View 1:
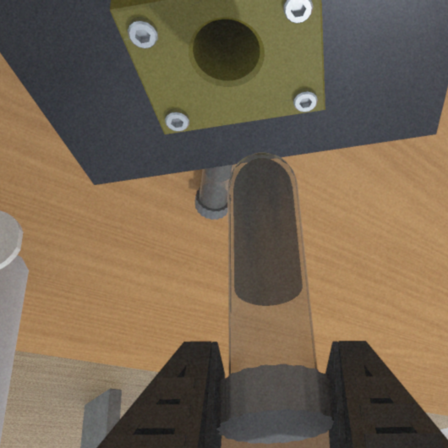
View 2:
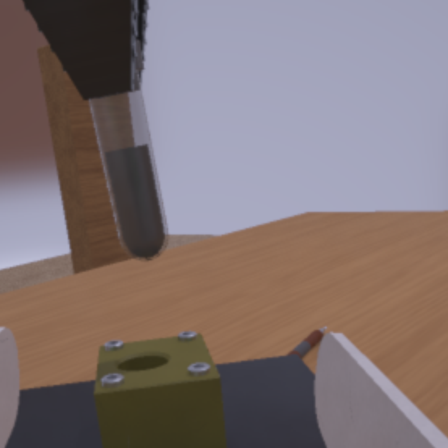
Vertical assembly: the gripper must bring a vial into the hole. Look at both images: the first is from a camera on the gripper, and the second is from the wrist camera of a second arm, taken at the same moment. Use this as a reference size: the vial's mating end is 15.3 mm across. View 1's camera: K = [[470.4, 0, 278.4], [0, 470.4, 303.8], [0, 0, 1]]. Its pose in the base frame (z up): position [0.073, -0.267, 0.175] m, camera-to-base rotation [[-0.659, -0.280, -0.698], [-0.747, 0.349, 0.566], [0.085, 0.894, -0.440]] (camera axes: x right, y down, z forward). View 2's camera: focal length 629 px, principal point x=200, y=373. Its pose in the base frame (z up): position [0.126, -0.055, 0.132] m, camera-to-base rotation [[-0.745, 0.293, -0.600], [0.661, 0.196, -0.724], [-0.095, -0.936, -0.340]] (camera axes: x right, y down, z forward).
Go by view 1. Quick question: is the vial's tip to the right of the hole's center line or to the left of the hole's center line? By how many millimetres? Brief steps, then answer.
Tip at x=261, y=164, hole at x=226, y=54
Gap along the axis ≈ 30.9 mm
Pushed straight in, it lands at x=253, y=72
Its miss has a component of 25.1 px to the right
Scale that way ≈ 4.0 px/mm
Offset = 25.1 / 4.0 = 6.3 mm
So: 6.3 mm right
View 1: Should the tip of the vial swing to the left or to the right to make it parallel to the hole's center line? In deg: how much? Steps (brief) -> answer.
Tip at x=261, y=164
50 mm back along its center line: x=273, y=369
If it were straight, that would be at x=280, y=376
The difference has a component of 7.8 px to the left
At about 5.66 px/mm, that's 7.8 / 5.66 = 1.4 mm
Its back end leans asin(1.4 / 50) = 2° that way, so its tip points to the right
So: 2° left
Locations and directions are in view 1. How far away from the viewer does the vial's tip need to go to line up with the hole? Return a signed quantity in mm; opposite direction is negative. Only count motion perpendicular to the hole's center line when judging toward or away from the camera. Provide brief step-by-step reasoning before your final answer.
View 1: tip at x=261, y=164, hole at x=226, y=54
View 2: tip at x=149, y=259, hole at x=142, y=361
Let g be the gap along the axis, d the offset away from view 1's camera, and s the offset to the right in view 1
s ≈ 6.3 mm
In view 1 it looks 22.1 mm out along the axis: 0.58 g + 0.81 d - 0.03 s = 22.1
In view 2 it looks 31.0 mm out along the axis: 0.95 g - 0.04 d + 0.31 s = 31.0
Solving: g = 30.8 mm, d = 5.5 mm
So: -5.5
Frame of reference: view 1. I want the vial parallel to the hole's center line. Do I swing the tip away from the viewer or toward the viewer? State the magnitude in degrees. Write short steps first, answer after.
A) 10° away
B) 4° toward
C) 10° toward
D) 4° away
If it were straight, the vial would be seen about 47° from end-on
It's seen about 43° from end-on
Its back end leans 47 - 43 = 4° toward the viewer, so its tip points away from the viewer
So: B
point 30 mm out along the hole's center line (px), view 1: x=231, y=146
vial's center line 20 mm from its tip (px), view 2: x=135, y=194
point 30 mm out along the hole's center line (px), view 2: x=130, y=267
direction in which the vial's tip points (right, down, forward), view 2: [0.17, 0.92, 0.36]
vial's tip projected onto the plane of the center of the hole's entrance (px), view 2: x=160, y=353
